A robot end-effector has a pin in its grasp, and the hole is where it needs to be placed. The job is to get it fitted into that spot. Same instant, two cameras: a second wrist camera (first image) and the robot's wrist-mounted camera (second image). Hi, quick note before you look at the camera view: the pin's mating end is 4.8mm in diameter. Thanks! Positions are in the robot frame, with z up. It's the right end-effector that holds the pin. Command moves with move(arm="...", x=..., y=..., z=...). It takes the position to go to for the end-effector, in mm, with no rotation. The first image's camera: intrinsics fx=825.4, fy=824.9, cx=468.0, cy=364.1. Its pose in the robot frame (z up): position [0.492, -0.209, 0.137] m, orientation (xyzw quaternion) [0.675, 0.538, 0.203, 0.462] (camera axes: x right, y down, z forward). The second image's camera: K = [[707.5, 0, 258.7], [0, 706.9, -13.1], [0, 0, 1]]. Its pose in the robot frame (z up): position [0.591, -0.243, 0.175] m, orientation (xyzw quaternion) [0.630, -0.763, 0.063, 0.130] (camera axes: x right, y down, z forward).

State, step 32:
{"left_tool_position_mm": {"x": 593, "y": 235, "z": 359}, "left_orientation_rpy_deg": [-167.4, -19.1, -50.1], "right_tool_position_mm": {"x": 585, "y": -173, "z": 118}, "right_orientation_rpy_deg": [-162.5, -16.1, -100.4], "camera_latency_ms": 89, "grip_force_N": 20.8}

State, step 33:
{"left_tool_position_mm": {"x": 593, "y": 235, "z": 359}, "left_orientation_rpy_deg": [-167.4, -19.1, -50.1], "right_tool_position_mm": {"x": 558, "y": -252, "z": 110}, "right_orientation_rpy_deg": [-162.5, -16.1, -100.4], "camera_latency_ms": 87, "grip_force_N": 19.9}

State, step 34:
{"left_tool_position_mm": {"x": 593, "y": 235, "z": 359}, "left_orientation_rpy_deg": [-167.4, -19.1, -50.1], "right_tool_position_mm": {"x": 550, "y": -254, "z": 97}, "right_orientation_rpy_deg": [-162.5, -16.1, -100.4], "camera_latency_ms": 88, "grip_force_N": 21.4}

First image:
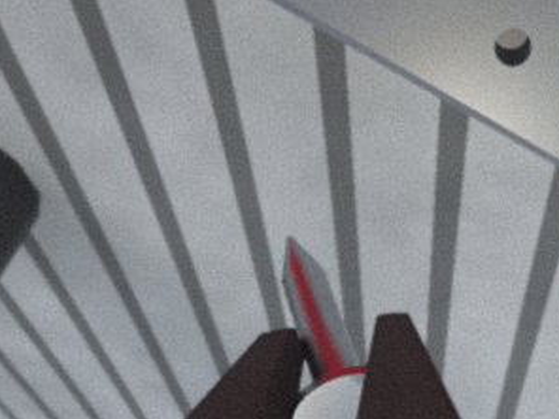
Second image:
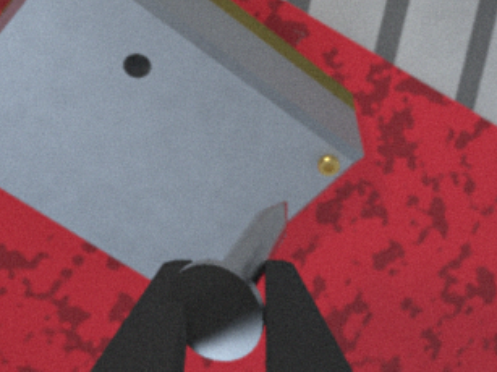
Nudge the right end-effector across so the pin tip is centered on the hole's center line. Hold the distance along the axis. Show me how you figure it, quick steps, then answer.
Now at {"x": 550, "y": -254, "z": 97}
Move by {"x": 2, "y": 26, "z": -9}
x: 550 + 2 = 552
y: -254 + 26 = -228
z: 97 - 9 = 88
=> move(arm="right", x=552, y=-228, z=88)
